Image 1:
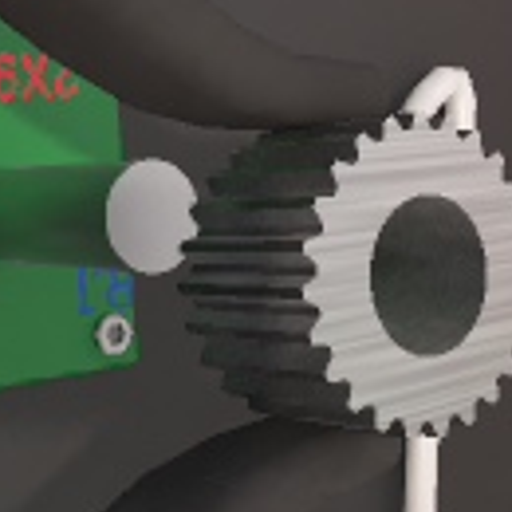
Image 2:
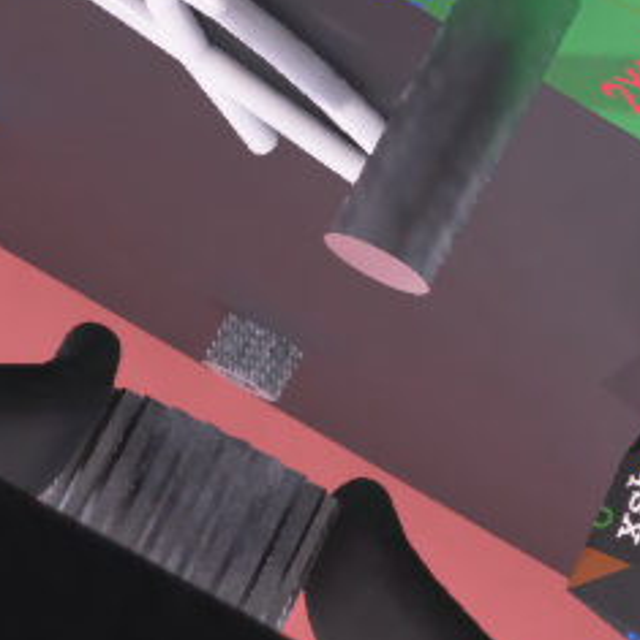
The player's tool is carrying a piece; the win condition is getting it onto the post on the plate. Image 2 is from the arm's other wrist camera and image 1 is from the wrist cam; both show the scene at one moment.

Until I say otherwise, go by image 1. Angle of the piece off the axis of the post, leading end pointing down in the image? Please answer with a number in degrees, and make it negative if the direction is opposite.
+1.4
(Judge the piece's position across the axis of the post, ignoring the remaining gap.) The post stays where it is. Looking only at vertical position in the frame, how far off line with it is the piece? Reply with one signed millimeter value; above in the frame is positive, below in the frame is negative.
-5.9 mm
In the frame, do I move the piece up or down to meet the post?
up
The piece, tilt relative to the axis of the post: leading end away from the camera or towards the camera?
away
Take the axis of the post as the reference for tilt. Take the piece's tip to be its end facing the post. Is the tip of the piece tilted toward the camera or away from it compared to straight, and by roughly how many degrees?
Away from the camera, 2.7°
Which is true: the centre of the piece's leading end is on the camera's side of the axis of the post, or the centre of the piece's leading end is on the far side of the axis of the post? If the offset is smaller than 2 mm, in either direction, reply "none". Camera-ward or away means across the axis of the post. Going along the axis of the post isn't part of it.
none
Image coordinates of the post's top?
(153, 216)
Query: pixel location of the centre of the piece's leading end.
(301, 273)
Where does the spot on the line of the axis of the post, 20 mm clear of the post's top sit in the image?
(256, 217)
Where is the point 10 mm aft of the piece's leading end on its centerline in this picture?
(364, 274)
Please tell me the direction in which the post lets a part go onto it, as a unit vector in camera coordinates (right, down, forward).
[-0.72, 0.05, 0.69]
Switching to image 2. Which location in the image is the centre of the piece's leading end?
(220, 447)
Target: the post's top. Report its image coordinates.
(375, 264)
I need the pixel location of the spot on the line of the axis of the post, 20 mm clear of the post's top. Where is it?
(296, 410)
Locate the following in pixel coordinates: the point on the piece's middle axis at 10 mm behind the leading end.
(180, 526)
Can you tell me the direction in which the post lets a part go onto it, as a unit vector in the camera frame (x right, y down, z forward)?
[0.48, -0.86, 0.16]
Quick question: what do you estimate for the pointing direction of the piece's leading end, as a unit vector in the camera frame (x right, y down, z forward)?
[0.45, -0.87, 0.20]
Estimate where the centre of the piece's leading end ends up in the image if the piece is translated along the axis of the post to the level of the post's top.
(336, 238)
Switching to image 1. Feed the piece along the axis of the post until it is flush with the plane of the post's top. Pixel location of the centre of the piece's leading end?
(148, 264)
